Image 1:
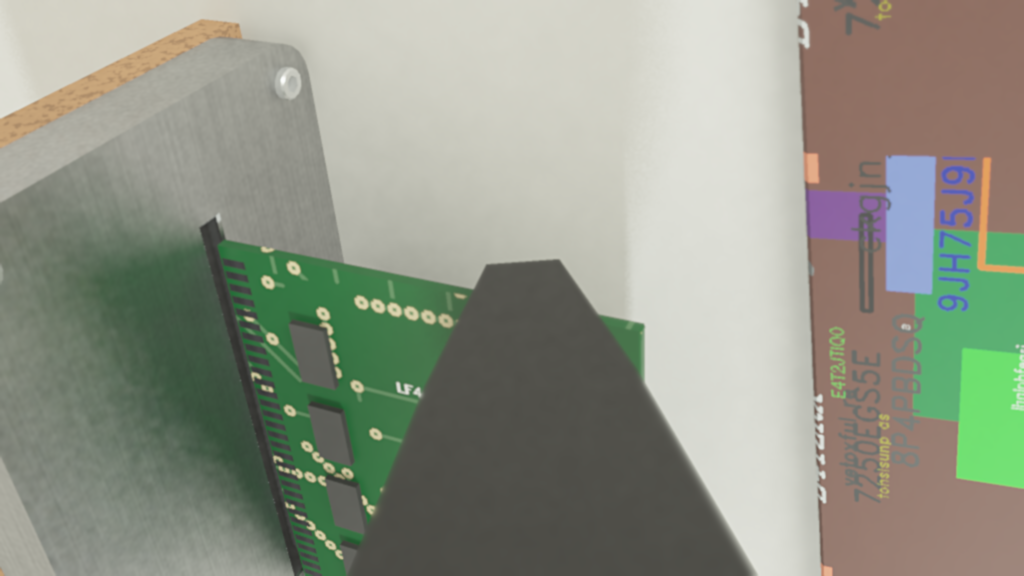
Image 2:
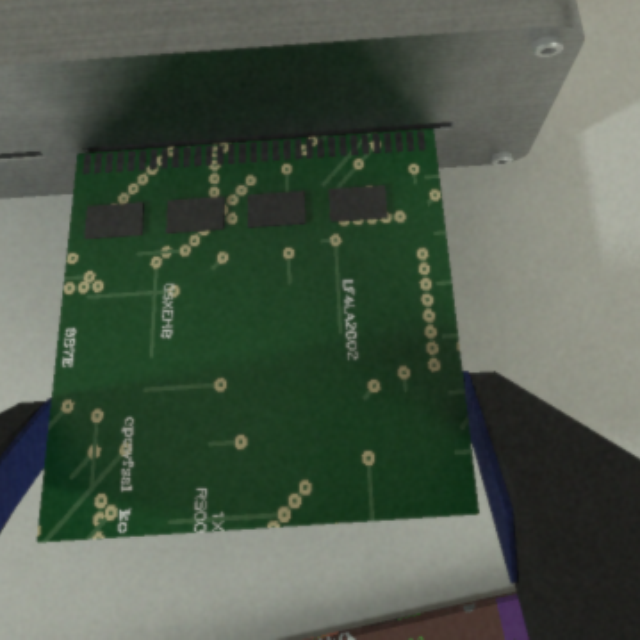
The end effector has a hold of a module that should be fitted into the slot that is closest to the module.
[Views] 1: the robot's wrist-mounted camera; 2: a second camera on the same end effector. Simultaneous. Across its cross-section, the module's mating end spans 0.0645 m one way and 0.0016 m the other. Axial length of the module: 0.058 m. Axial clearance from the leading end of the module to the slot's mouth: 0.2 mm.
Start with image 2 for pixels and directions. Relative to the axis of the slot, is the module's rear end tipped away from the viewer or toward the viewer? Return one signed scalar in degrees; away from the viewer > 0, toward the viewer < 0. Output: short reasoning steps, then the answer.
If it were straight, the module would be seen about 71° from end-on
It's seen about 72° from end-on
Its rear end leans 72 - 71 = 1° away from the viewer, so its leading end points toward the viewer
Final answer: 1
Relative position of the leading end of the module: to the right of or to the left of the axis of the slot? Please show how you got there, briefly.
Leading end at (255, 141), slot at (269, 138)
Gap along the axis ≈ 0.2 mm
Pushed straight in, it lands at (255, 140)
Its miss has a component of 13.4 px to the left
Scale that way ≈ 5.57 px/mm
Offset = 13.4 / 5.57 = 2.4 mm
Final answer: left
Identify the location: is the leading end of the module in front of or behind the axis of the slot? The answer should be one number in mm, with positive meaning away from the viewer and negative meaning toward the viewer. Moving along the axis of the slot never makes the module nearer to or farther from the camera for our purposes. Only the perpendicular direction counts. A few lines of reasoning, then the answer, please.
Image 2: leading end at (255, 141), slot at (269, 138)
Image 1: leading end at (268, 427), slot at (261, 417)
Let g be the gap along the axis, d the offset away from image 2's camera, and s the offset to the right in image 2
s ≈ -2.4 mm
In image 2 it looks 0.5 mm out along the axis: 0.94 g + 0.34 d = 0.5
In image 1 it looks 1.1 mm across the axis (down is positive): -0.66 d - 0.75 s = 1.1
Solving: g = 0.1 mm, d = 1.1 mm
Final answer: 1.1
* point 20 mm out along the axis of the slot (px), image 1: (376, 451)
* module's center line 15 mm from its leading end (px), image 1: (354, 451)
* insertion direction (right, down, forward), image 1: [-0.90, -0.19, 0.40]
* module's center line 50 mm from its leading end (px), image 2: (257, 462)
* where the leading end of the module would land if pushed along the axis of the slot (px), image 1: (267, 427)
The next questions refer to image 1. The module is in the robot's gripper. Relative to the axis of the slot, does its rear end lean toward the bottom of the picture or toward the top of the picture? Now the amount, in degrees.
up, 1 degree
